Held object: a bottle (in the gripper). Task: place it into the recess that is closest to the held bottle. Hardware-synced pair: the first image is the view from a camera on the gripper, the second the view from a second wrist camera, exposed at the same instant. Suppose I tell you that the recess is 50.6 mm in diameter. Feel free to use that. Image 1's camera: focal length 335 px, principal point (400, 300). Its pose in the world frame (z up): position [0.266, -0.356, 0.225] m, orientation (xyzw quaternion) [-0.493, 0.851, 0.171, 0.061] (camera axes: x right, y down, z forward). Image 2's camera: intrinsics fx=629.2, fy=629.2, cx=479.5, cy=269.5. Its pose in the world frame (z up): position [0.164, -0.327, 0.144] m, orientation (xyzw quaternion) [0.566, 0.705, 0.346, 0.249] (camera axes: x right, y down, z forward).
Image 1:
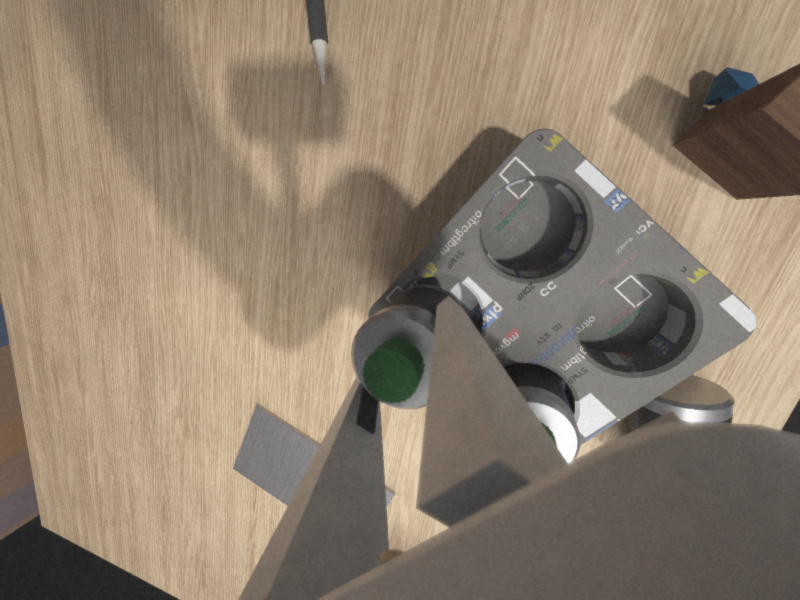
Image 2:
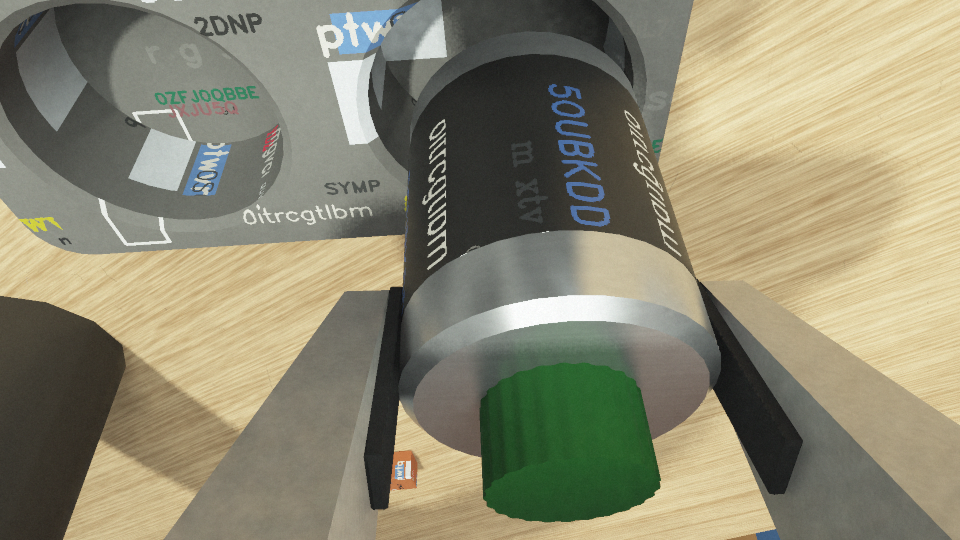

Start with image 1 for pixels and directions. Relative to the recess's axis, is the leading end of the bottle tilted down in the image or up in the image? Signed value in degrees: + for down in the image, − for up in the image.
0
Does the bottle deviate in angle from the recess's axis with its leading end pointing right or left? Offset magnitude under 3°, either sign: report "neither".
neither
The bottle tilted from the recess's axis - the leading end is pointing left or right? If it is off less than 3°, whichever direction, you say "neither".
neither
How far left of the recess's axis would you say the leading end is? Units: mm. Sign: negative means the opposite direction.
+6
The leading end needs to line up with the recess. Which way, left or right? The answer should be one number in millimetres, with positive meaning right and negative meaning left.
+6
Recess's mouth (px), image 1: (437, 320)
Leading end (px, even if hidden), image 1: (427, 321)
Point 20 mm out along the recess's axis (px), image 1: (430, 332)
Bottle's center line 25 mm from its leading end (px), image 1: (417, 335)
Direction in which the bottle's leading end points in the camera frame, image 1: [0.27, -0.23, 0.93]
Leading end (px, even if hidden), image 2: (523, 129)
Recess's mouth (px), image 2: (501, 111)
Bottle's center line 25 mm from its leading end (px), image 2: (535, 222)
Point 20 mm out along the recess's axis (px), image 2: (508, 182)
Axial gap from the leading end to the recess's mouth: 1 mm
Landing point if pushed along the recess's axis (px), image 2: (522, 126)
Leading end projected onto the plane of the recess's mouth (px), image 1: (427, 320)
